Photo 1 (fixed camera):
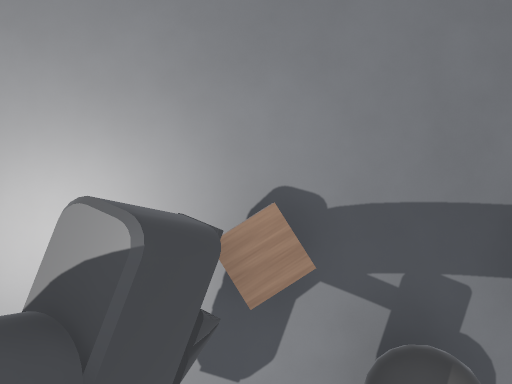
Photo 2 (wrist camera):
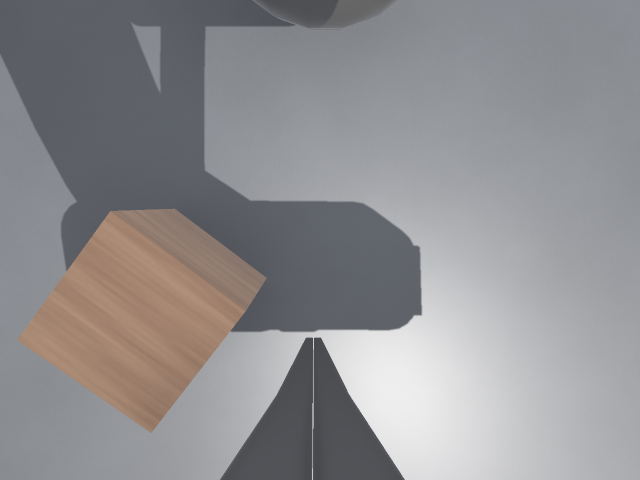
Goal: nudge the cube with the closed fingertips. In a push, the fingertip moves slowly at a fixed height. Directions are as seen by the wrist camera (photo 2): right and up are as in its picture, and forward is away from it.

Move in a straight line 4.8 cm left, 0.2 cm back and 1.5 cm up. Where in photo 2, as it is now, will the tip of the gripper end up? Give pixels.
[163, 306]

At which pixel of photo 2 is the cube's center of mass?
[164, 303]

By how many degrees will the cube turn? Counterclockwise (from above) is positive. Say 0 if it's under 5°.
0
